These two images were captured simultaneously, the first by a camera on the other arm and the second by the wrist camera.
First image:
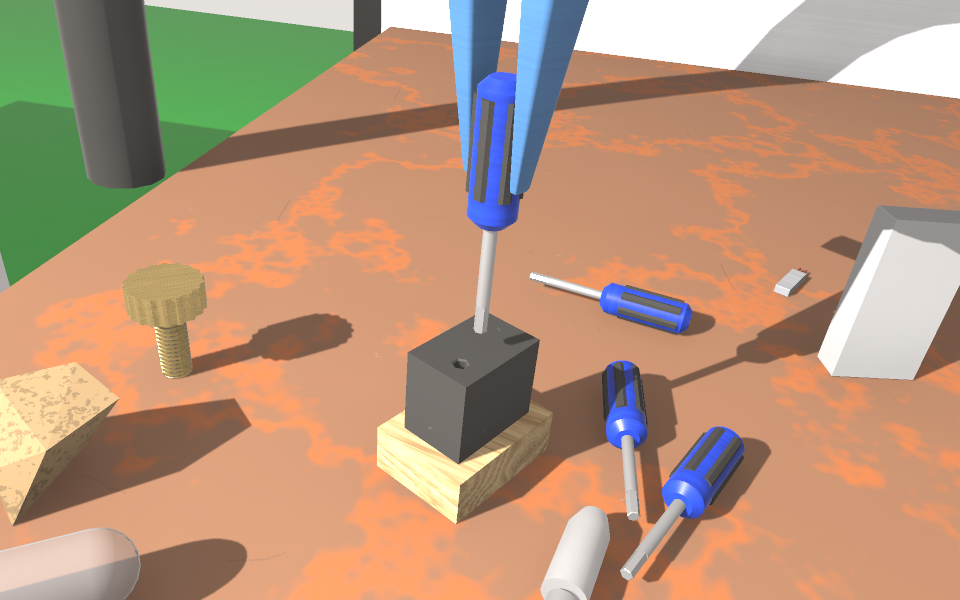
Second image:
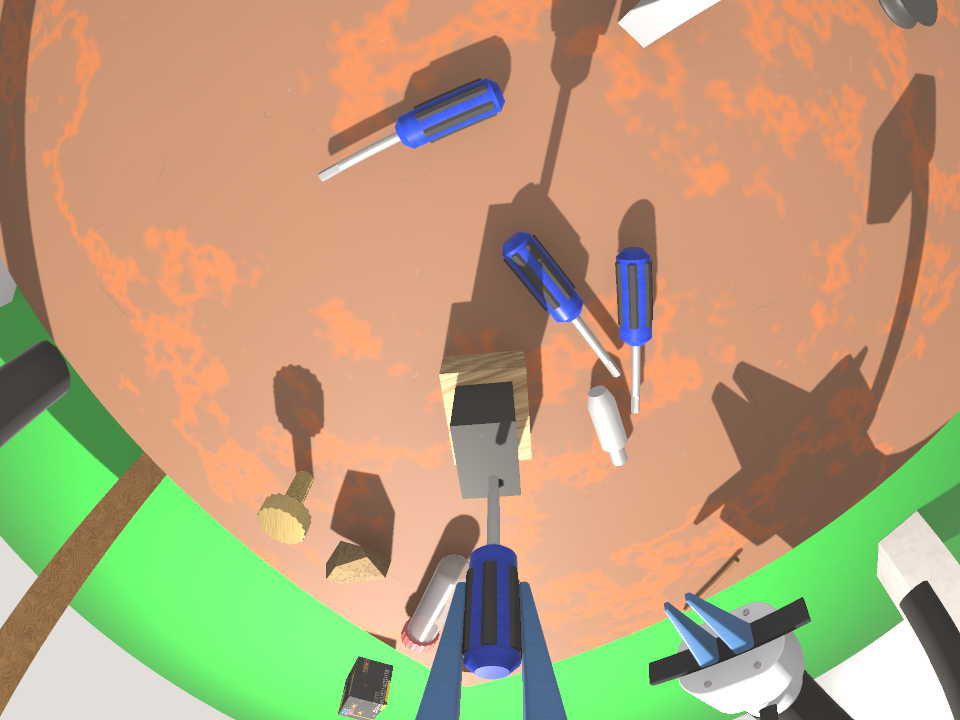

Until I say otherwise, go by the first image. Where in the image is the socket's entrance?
(460, 363)

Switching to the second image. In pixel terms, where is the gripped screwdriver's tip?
(493, 478)

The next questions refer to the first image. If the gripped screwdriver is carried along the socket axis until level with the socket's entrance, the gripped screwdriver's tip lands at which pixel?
(477, 350)

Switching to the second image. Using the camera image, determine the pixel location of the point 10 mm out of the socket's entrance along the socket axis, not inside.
(498, 499)

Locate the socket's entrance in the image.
(497, 483)

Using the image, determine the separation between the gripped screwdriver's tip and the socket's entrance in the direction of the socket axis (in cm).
0.79 cm

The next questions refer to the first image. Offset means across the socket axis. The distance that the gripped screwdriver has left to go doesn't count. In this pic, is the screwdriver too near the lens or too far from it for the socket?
Too far

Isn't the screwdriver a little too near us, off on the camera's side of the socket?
No

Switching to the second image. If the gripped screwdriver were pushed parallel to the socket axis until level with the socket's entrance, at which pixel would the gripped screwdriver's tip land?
(493, 465)

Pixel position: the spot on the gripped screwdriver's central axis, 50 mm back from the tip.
(493, 581)

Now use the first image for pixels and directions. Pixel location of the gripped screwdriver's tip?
(480, 330)

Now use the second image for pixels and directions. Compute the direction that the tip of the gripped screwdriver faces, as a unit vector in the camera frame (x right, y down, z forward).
[0.04, -0.41, 0.91]

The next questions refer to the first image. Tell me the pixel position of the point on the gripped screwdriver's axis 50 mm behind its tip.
(495, 187)

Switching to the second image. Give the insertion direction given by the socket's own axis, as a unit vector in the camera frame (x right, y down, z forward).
[0.04, -0.42, 0.91]
